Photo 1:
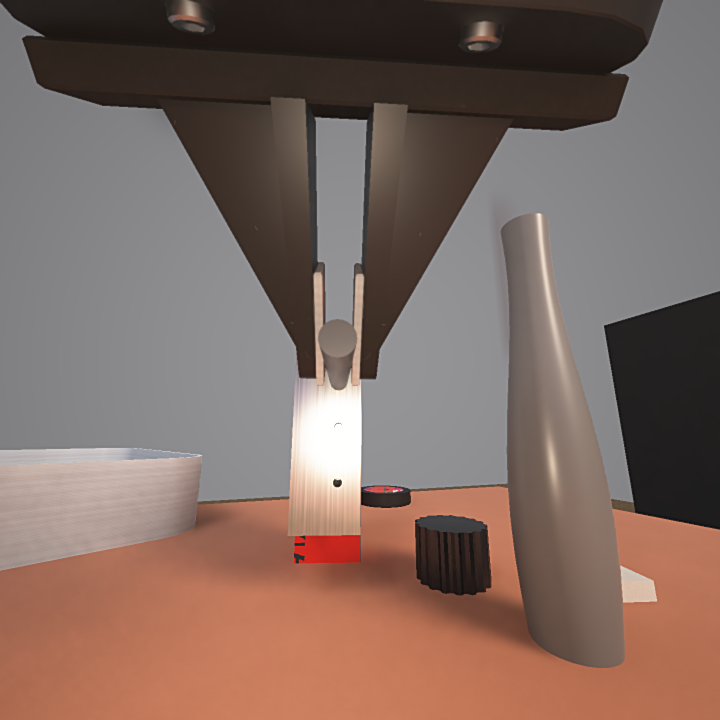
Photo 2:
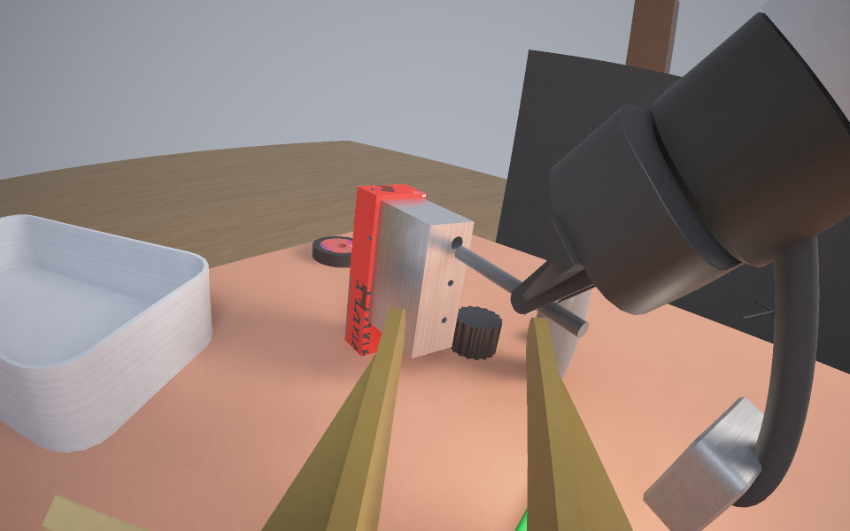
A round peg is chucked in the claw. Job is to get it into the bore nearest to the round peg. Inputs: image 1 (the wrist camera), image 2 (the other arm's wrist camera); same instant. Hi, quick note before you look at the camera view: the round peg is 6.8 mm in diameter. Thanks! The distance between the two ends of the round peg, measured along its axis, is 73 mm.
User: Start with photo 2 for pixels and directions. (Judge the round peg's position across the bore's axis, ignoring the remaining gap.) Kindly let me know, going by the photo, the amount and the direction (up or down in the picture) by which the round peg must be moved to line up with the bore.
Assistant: Up, 3.1 mm
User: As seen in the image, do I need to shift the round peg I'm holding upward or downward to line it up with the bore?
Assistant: upward
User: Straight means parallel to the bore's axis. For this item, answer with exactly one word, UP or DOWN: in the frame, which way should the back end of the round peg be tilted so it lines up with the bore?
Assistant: UP
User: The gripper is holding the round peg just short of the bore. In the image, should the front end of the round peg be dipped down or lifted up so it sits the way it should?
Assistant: down
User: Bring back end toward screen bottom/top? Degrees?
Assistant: Toward screen top, 3°
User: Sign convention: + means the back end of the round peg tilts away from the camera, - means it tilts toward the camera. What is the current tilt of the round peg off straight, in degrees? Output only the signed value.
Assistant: +2
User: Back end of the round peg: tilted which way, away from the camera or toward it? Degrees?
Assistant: Away from the camera, 2°
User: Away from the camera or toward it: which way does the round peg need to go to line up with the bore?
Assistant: toward
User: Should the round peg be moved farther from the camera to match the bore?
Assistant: No
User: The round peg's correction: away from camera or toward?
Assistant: Toward the camera.
